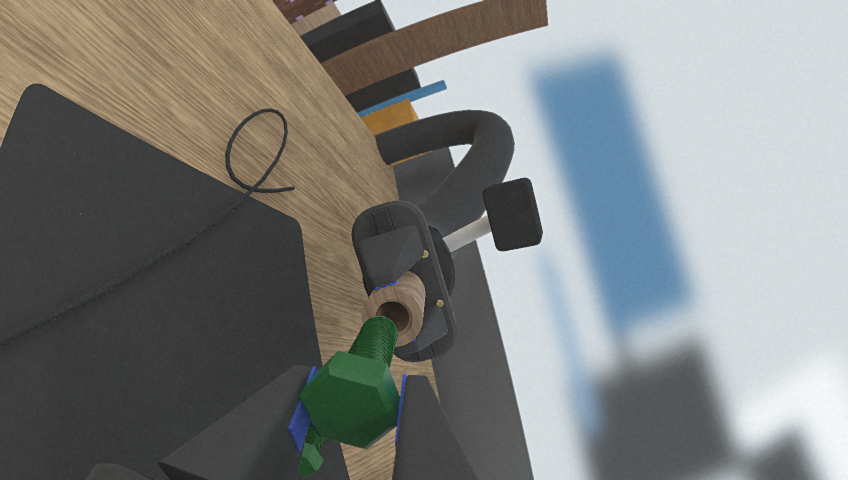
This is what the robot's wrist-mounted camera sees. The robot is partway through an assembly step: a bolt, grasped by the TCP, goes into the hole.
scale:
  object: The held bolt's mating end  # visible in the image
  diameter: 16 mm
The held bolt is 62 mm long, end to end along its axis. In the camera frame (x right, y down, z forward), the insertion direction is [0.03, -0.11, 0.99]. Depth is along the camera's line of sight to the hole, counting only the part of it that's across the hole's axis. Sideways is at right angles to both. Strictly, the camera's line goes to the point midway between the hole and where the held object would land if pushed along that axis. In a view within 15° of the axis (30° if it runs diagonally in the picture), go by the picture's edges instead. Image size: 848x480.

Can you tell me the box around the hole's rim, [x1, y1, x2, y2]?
[374, 302, 408, 334]
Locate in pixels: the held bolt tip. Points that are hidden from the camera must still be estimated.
(380, 332)
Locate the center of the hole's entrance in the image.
(391, 318)
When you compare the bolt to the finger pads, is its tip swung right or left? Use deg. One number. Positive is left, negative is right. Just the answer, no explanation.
0.0
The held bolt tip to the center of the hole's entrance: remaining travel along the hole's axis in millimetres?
20.4 mm
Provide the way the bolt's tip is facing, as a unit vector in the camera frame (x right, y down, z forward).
[0.03, -0.11, 0.99]
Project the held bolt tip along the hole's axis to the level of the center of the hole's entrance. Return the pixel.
(386, 317)
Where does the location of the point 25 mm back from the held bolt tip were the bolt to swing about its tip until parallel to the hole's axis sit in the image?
(369, 357)
